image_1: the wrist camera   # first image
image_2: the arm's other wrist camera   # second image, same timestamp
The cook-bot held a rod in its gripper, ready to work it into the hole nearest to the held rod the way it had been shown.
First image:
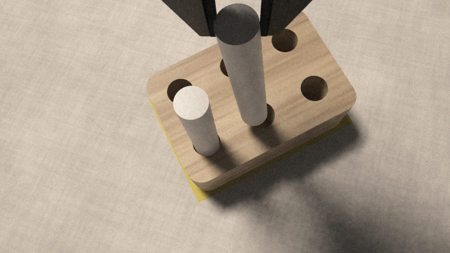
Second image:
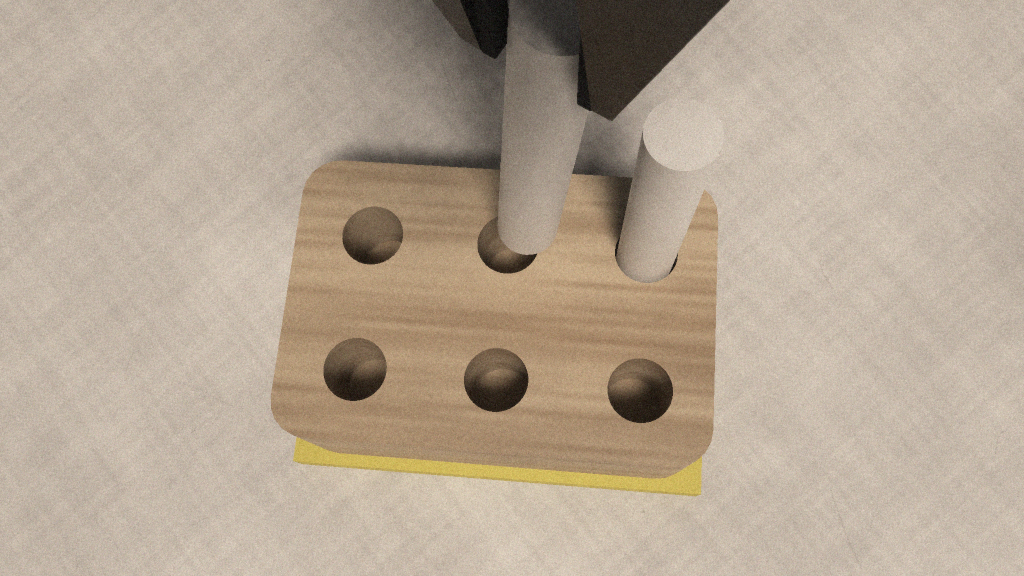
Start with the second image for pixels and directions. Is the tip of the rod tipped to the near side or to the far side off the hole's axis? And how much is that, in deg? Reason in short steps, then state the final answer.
Tip at [527, 226]
50 mm back along its center line: [542, 131]
If it were straight, that would be at [519, 123]
The difference has a component of 10.4 px to the near side
At about 5.5 px/mm, that's 10.4 / 5.5 = 1.9 mm
Its tail end leans asin(1.9 / 50) = 2° that way, so its tip points to the far side
Final answer: Far side, 2°
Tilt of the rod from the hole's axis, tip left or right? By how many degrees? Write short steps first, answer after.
Tip at [527, 226]
50 mm back along its center line: [542, 131]
If it were straight, that would be at [519, 123]
The difference has a component of 21.9 px right
At about 6.03 px/mm, that's 21.9 / 6.03 = 3.6 mm
Its tail end leans asin(3.6 / 50) = 4° that way, so its tip points left
Final answer: Left, 4°
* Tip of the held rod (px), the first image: [253, 113]
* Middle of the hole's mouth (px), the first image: [261, 115]
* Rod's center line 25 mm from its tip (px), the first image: [250, 96]
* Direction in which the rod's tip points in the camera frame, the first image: [0.13, 0.26, 0.96]
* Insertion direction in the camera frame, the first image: [0.05, 0.27, 0.96]
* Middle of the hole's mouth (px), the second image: [508, 244]
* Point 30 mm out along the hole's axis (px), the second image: [500, 195]
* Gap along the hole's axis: 11.7 mm
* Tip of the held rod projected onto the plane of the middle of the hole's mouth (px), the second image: [528, 243]
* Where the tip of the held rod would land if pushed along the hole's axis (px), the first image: [253, 119]
